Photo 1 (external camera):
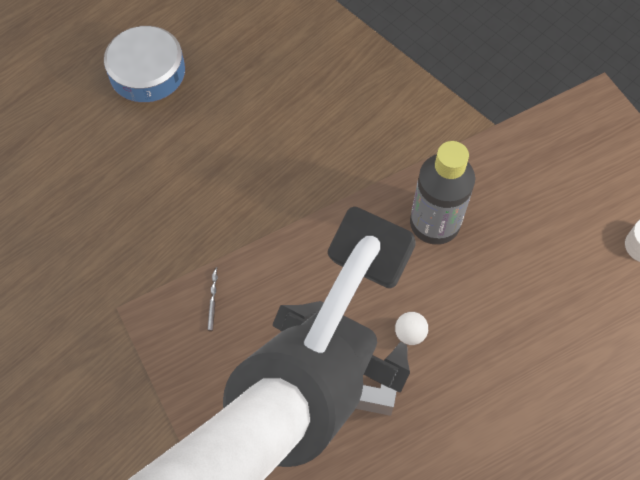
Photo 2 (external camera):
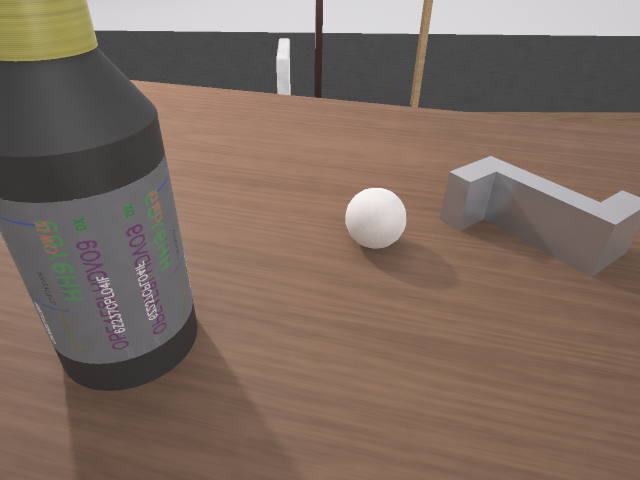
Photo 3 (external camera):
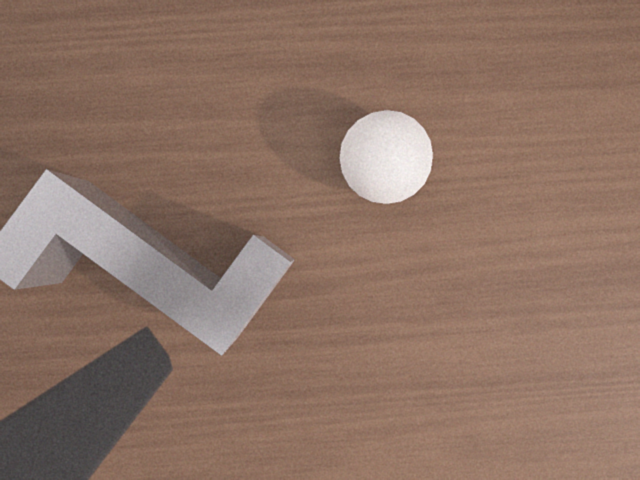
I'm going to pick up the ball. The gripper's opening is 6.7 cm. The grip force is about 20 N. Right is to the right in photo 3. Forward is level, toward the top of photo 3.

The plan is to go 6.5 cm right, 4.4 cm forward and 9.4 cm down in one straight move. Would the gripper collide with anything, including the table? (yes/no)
no
